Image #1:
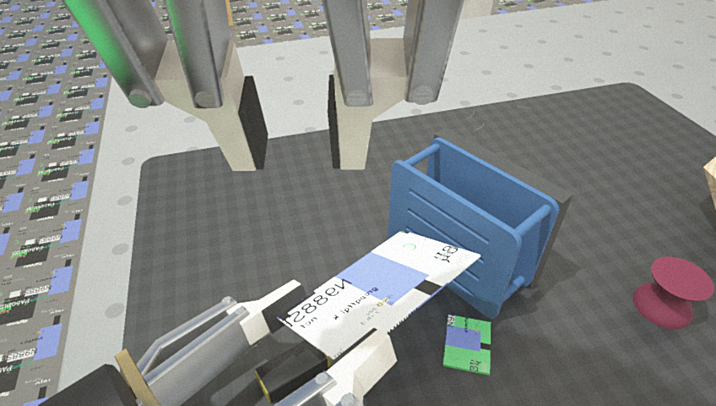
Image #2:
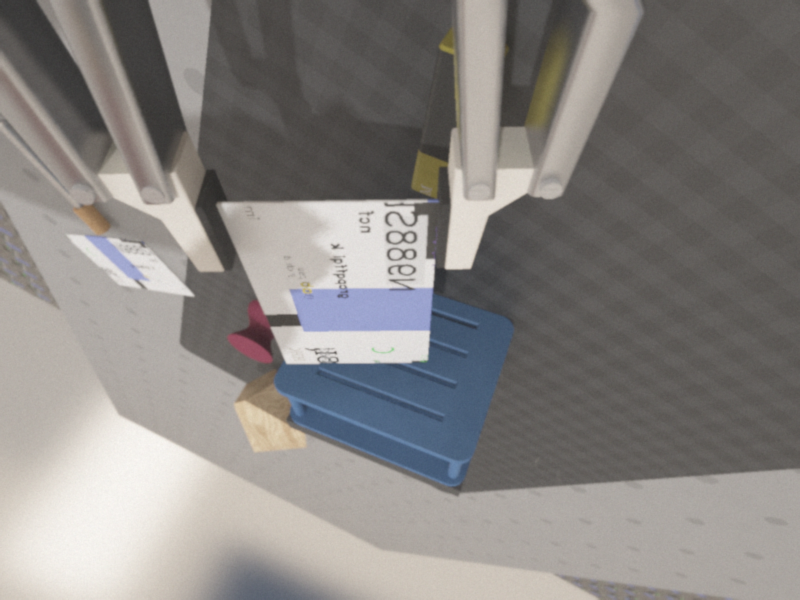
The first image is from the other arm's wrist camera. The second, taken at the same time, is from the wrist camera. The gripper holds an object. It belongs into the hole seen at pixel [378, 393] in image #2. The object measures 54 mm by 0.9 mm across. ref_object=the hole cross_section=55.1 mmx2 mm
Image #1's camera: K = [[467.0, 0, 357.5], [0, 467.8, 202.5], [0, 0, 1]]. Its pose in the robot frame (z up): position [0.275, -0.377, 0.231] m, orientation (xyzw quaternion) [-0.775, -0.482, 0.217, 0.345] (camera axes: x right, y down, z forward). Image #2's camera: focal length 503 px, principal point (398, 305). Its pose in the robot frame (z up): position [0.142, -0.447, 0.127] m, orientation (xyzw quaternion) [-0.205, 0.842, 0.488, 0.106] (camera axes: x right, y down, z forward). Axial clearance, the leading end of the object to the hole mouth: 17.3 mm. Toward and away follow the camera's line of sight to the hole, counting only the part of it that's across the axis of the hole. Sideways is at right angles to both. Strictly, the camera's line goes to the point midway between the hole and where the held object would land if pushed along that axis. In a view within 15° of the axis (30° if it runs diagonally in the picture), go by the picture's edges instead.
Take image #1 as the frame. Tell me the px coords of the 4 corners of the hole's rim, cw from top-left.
(410, 189), (487, 240), (487, 242), (410, 192)
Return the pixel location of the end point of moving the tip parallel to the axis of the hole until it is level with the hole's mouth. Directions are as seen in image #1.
(459, 226)
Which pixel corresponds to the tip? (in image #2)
(357, 362)
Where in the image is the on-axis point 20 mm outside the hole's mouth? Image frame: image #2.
(376, 372)
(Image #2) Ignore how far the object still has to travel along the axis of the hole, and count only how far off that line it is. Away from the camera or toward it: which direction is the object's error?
Away from the camera.
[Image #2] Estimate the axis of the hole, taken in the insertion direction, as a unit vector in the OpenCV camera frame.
[0.01, 0.55, 0.84]
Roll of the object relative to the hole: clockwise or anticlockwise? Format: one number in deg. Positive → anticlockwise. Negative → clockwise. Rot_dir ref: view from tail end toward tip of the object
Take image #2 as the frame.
22.4
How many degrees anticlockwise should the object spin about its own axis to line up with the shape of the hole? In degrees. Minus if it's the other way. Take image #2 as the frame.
-22.4
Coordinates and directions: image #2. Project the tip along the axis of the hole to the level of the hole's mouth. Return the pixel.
(360, 380)
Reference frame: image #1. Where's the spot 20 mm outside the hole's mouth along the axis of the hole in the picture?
(421, 232)
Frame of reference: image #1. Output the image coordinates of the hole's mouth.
(446, 214)
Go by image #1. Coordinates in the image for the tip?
(438, 242)
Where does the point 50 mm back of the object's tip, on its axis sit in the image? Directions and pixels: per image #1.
(368, 294)
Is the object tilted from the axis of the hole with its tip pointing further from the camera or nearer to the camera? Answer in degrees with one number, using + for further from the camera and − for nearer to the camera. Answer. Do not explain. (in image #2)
0.0
